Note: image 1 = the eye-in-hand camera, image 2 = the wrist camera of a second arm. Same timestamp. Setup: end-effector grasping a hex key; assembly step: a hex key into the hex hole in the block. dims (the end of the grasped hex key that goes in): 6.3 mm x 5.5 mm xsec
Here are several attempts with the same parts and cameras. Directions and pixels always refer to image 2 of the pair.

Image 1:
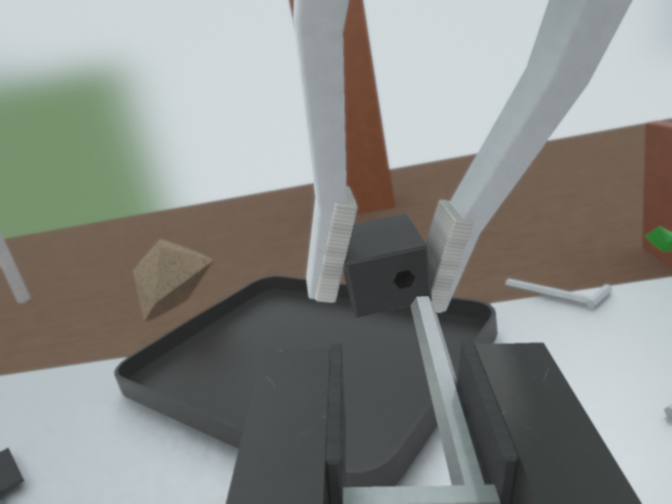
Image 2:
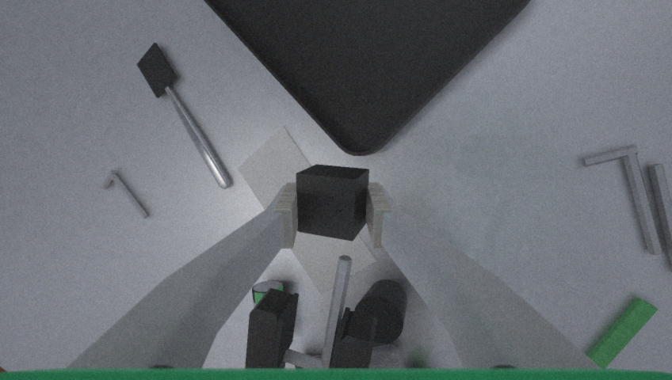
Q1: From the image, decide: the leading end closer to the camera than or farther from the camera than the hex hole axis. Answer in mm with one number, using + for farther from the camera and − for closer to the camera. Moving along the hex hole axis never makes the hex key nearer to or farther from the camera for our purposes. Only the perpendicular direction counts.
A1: 0.2
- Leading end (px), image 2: (345, 257)
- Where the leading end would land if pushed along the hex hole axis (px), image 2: (346, 230)

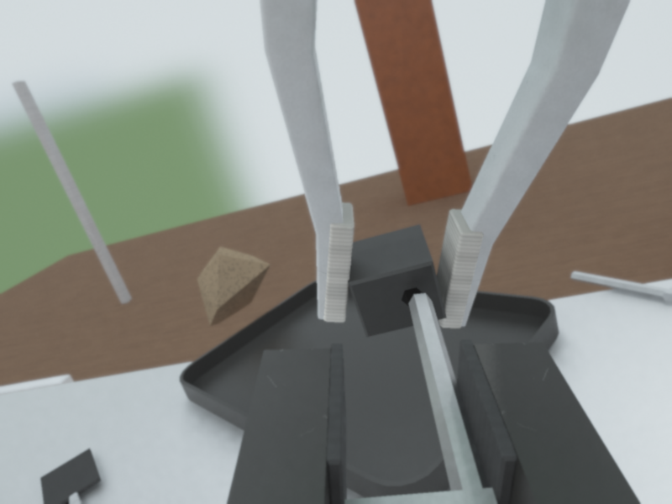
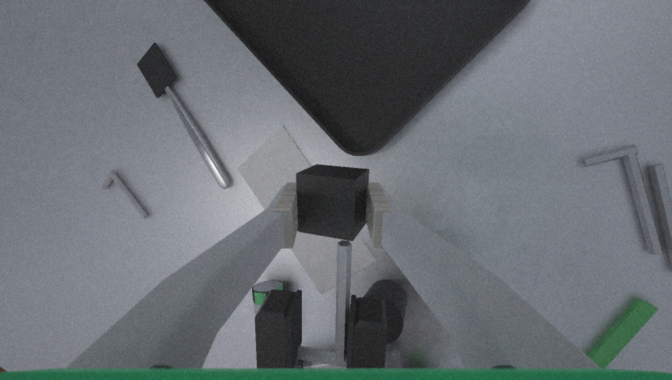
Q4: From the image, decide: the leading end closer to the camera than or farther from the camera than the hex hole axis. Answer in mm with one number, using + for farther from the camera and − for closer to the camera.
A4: -1.9
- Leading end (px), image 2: (344, 242)
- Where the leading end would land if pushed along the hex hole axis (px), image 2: (344, 232)
